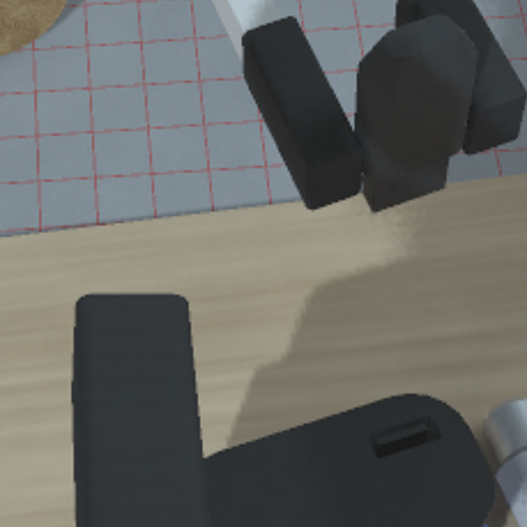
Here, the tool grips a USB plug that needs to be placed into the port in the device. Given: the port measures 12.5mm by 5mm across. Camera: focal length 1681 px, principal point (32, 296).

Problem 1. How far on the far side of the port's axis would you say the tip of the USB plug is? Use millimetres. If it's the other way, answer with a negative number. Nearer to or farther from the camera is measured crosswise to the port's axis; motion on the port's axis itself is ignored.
12
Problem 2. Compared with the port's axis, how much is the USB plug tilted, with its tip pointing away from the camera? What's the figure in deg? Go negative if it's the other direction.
4
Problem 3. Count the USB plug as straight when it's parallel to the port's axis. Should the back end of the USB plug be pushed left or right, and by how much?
Right, 3°
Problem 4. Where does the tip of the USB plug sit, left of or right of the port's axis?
Left
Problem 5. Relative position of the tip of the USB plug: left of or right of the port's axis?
Left
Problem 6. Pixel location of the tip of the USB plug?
(403, 190)
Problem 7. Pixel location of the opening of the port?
(404, 436)
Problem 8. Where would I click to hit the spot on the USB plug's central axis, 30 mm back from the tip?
(415, 77)
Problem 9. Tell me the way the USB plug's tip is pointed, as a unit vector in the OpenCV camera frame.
[0.13, 0.47, 0.87]
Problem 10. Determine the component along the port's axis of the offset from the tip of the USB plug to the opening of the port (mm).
56 mm
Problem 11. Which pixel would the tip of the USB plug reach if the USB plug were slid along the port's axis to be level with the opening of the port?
(367, 365)
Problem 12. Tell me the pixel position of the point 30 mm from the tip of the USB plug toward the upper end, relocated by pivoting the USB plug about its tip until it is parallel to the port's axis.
(428, 66)
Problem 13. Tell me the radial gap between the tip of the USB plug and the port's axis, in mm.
15 mm
